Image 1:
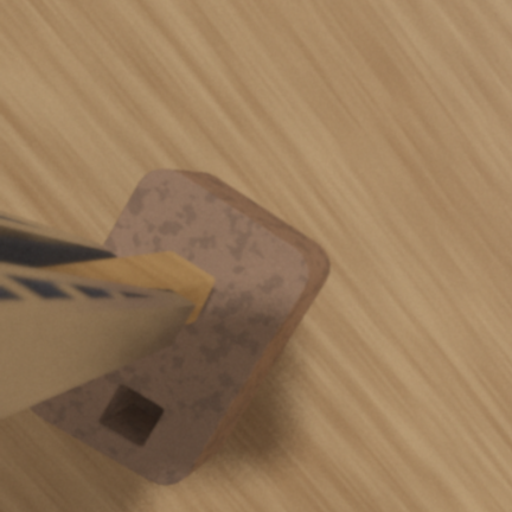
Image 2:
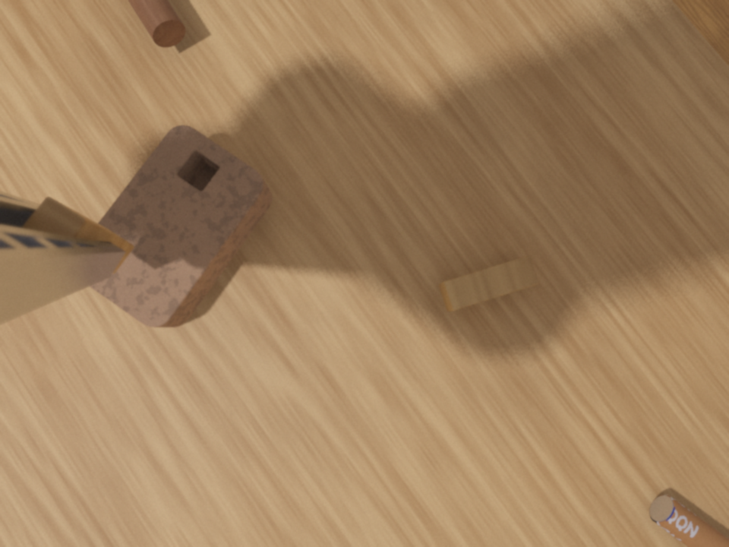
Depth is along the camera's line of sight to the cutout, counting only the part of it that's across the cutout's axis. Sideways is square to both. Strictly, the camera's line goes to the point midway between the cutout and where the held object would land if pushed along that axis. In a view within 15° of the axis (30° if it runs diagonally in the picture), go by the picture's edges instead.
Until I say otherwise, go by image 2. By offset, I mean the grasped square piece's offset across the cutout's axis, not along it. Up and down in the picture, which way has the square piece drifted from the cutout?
Down
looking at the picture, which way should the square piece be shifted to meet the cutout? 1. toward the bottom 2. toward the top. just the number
2
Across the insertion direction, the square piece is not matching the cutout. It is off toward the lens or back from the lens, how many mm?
Back from the lens, 2 mm.
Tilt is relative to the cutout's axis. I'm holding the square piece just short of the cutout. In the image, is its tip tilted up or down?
Down
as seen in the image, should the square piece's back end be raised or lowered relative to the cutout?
it should be lowered.
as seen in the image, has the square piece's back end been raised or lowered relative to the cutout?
it's been raised.
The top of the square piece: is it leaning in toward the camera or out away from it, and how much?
In toward the camera, 5.4 degrees
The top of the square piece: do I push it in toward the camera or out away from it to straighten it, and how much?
Out away from the camera, 5.4 degrees
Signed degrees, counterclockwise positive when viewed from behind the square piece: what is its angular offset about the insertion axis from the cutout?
+2.3
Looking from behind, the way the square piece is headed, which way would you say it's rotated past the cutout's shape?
Counterclockwise.
